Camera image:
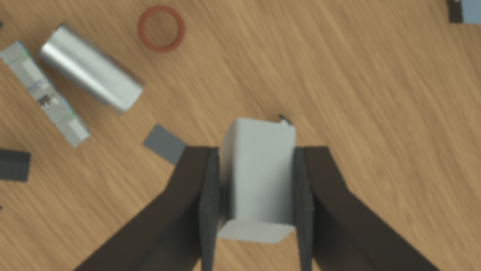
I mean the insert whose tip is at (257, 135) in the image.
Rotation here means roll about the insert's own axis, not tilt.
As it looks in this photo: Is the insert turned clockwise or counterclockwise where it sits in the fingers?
clockwise
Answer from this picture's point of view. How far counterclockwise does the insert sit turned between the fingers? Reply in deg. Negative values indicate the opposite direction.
-15.9
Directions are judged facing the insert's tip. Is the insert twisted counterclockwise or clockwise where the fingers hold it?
counterclockwise
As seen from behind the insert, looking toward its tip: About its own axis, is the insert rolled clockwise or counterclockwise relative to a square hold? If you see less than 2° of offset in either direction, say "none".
clockwise
